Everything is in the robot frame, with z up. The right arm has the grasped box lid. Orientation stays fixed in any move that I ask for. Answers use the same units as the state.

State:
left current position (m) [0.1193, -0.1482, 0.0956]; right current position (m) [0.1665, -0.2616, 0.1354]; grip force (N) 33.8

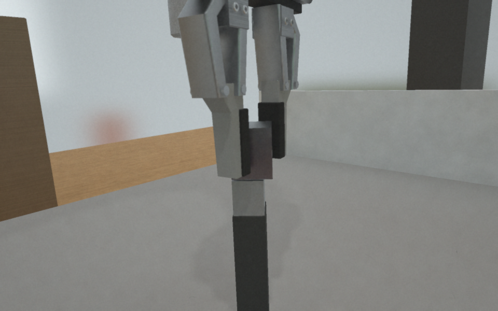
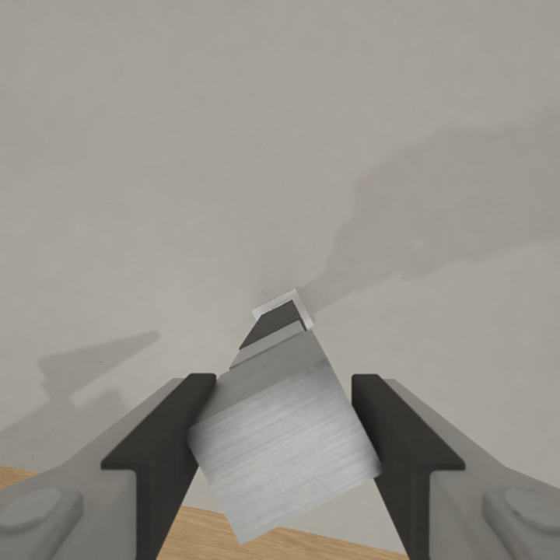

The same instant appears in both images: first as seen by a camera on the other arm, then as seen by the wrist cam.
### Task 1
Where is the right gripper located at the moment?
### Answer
[0.1665, -0.2616, 0.1354]
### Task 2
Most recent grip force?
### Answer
33.8 N
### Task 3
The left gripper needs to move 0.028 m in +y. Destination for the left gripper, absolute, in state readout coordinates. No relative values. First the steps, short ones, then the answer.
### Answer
Now at [0.1193, -0.1482, 0.0956]
Move by [0.0000, 0.0280, 0.0000]
x: 0.1193 + 0.0000 = 0.1193
y: -0.1482 + 0.0280 = -0.1202
z: 0.0956 + 0.0000 = 0.0956
So: [0.1193, -0.1202, 0.0956]
